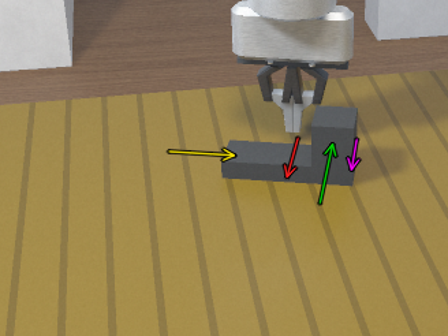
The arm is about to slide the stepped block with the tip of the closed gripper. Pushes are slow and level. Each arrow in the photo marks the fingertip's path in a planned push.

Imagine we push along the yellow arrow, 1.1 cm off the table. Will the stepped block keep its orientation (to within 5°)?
Yes.
